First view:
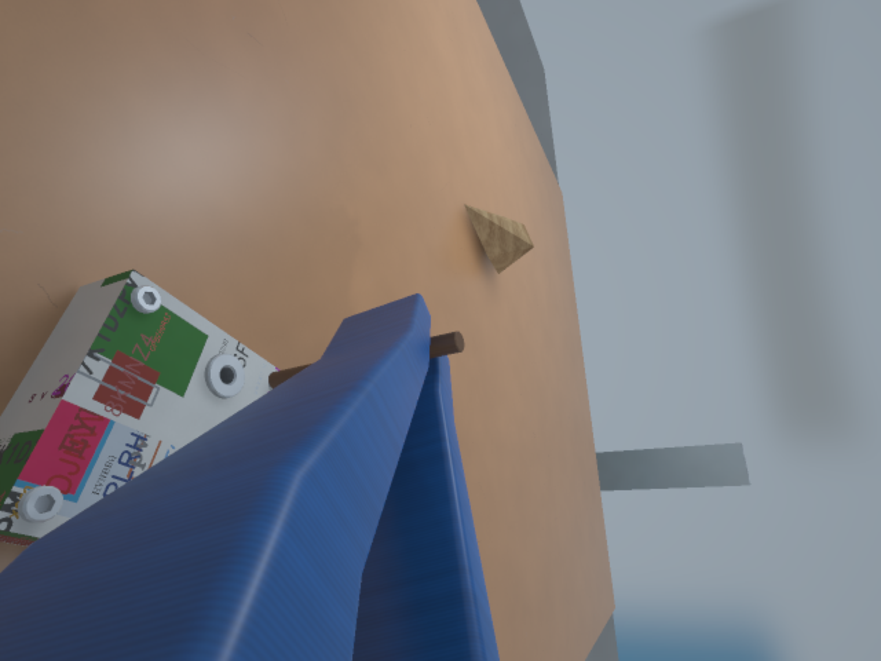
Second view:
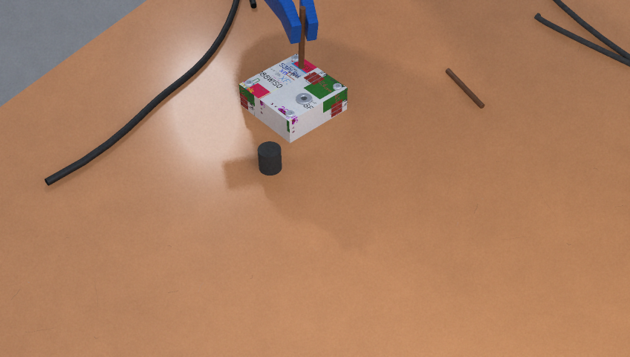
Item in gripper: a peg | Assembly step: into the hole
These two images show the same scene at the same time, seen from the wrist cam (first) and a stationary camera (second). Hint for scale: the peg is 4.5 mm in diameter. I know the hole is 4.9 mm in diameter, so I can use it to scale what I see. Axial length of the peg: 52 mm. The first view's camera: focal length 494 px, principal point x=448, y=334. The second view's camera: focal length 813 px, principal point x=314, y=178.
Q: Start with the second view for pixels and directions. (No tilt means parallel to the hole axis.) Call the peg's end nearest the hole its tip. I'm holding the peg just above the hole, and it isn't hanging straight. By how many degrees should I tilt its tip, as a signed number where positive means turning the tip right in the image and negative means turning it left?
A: 2°
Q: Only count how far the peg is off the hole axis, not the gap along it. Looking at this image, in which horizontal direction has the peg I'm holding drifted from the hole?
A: To the left.
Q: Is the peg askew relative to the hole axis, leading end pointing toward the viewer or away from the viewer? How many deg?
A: Toward, 1°
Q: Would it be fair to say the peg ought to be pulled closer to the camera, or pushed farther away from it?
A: pulled
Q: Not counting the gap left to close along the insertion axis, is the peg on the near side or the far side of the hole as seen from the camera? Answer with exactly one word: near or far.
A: far
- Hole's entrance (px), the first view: x=228, y=375
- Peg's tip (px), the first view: x=274, y=380
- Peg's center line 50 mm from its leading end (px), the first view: x=452, y=343
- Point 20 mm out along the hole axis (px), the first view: x=283, y=365
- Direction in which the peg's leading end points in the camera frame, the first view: [-0.89, 0.20, 0.41]
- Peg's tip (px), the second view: x=301, y=67
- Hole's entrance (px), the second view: x=303, y=97
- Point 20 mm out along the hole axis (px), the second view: x=303, y=76
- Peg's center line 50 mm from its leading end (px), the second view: x=302, y=9
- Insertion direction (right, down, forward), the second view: [0.01, 0.71, 0.70]
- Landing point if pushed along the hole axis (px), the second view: x=301, y=91
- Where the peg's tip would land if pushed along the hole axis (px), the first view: x=209, y=391
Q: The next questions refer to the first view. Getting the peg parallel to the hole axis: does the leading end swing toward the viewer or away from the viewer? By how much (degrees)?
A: Toward, 1°
